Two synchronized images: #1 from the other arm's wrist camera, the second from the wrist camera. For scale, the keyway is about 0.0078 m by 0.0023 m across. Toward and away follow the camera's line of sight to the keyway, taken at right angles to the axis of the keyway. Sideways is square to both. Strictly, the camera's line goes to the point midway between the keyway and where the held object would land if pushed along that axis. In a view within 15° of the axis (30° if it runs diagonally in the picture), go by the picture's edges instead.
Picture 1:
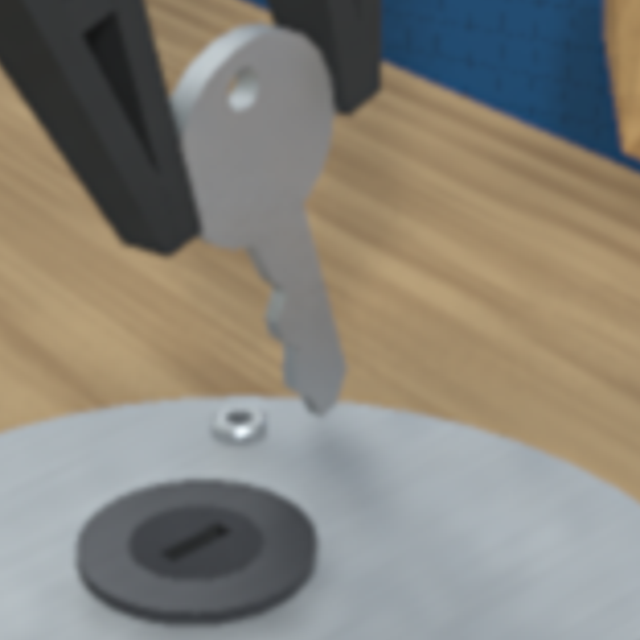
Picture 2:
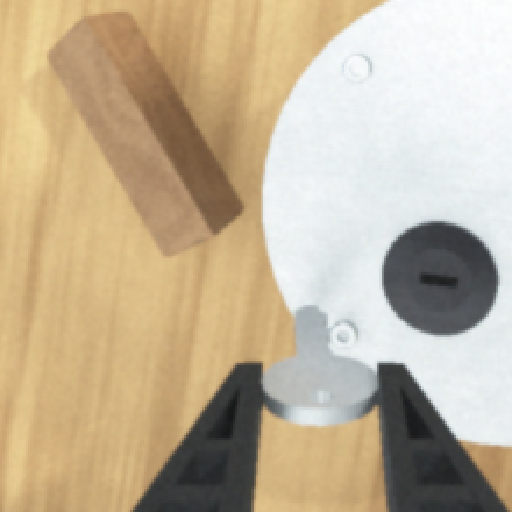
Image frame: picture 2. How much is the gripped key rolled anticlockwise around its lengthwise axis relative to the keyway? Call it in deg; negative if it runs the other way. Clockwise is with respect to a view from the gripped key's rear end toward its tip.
3
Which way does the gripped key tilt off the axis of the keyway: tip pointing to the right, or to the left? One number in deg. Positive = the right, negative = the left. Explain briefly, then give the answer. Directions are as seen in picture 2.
Tip at [311, 308]
30 mm back along its center line: [318, 373]
If it were straight, that would be at [270, 368]
The difference has a component of 44.5 px to the right
At about 5.51 px/mm, that's 44.5 / 5.51 = 8.1 mm
Its rear end leans asin(8.1 / 30) = 16° that way, so its tip points to the left
=> -16
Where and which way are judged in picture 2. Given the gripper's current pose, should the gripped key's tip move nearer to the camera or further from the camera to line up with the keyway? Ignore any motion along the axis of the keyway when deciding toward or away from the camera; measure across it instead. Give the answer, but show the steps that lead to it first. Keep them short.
Picture 2: tip at [311, 308], keyway at [438, 280]
Picture 1: tip at [322, 408], keyway at [195, 542]
Let g be the gap along the axis, d the offset away from picture 2's camera, and s the offset to the right in picture 2
s ≈ -20.7 mm
In picture 2 it looks 15.2 mm out along the axis: 0.35 g + 0.93 d + 0.14 s = 15.2
In picture 1 it looks 13.9 mm out along the axis: 0.84 g + 0.52 d - 0.16 s = 13.9
Solving: g = 0.7 mm, d = 19.2 mm
=> Nearer
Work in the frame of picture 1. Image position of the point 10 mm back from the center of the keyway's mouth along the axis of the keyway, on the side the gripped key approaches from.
[193, 456]
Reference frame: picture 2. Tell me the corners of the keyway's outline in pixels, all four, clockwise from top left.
[420, 272], [458, 277], [457, 288], [419, 283]
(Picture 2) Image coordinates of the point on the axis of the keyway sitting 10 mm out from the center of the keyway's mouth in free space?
[432, 297]
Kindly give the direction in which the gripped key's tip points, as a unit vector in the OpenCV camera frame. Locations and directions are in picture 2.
[-0.05, -0.16, 0.99]
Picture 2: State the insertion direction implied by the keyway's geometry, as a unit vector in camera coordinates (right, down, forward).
[0.24, -0.14, 0.96]
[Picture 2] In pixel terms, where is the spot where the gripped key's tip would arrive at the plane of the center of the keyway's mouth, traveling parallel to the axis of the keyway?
[311, 308]
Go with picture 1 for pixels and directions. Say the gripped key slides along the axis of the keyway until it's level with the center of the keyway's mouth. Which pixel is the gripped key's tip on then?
[322, 412]
